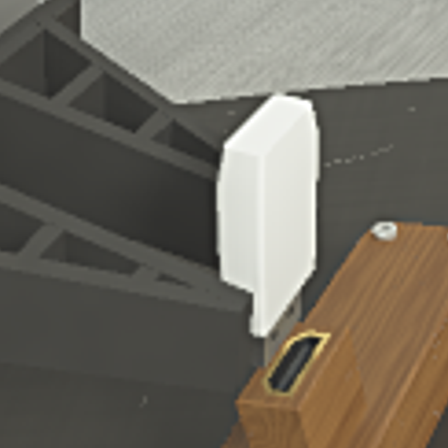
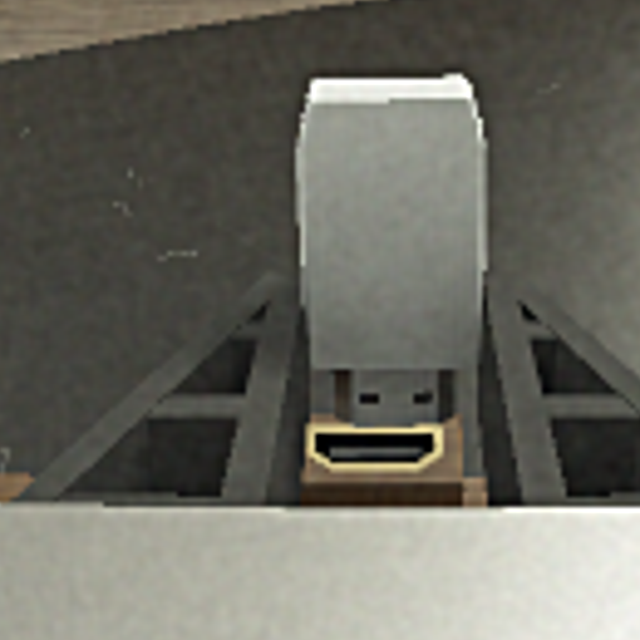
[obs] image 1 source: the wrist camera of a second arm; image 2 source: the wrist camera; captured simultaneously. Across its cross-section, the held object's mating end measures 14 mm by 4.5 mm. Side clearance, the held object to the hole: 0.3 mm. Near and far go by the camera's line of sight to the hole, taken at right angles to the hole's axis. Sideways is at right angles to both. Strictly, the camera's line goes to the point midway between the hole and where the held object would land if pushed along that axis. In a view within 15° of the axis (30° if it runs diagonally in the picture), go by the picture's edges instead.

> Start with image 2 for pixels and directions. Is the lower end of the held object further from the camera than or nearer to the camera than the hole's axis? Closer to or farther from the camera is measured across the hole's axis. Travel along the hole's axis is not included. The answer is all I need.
Nearer
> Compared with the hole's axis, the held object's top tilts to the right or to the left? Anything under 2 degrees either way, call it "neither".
neither
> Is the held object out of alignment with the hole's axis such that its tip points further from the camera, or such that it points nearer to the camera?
Nearer
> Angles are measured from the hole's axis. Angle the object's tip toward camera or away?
away
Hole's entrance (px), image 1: [293, 362]
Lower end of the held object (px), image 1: [271, 339]
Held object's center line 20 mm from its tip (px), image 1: [269, 239]
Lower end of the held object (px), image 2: [395, 417]
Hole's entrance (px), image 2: [374, 448]
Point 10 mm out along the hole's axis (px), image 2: [373, 390]
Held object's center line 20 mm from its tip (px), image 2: [392, 266]
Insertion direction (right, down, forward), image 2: [0.01, 0.72, 0.69]
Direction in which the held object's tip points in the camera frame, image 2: [0.02, 0.85, 0.52]
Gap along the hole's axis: 7 mm
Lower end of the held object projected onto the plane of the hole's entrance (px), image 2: [396, 455]
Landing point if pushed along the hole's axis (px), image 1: [280, 371]
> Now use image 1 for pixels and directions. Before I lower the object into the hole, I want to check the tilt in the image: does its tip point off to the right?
No
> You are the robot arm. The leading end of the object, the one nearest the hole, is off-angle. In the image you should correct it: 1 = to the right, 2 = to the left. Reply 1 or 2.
1
